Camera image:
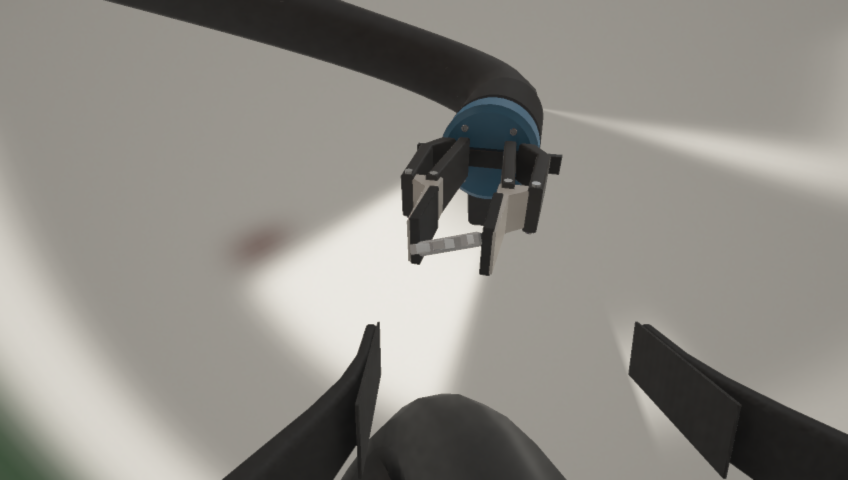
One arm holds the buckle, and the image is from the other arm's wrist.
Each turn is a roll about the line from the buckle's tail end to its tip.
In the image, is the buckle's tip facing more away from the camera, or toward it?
Toward
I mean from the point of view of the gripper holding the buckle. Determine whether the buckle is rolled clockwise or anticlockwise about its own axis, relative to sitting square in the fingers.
Clockwise
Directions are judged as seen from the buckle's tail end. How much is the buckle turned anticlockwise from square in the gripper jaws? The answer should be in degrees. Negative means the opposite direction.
-18.0
